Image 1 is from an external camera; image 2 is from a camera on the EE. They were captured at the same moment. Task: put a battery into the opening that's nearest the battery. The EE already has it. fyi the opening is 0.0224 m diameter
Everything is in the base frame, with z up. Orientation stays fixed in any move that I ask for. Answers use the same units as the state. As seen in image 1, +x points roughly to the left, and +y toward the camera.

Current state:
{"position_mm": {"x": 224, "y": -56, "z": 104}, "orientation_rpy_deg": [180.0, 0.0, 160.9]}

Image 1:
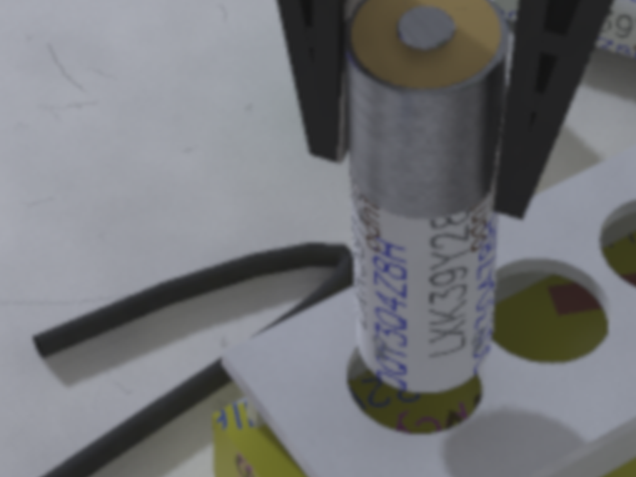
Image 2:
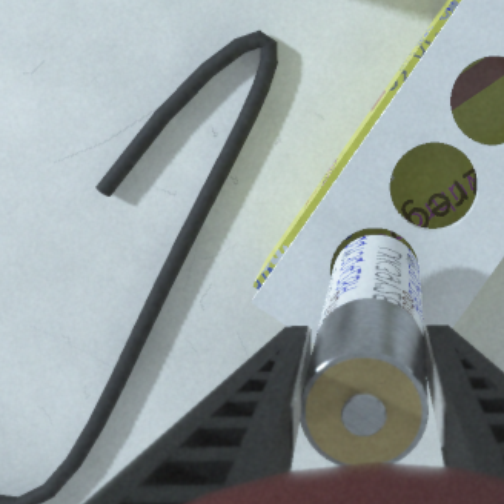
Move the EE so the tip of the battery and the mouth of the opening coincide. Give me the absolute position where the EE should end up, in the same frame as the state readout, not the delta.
{"x": 225, "y": -55, "z": 94}

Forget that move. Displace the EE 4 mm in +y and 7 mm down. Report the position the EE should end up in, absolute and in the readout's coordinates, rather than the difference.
{"x": 224, "y": -52, "z": 97}

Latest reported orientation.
[180.0, 0.0, 160.9]
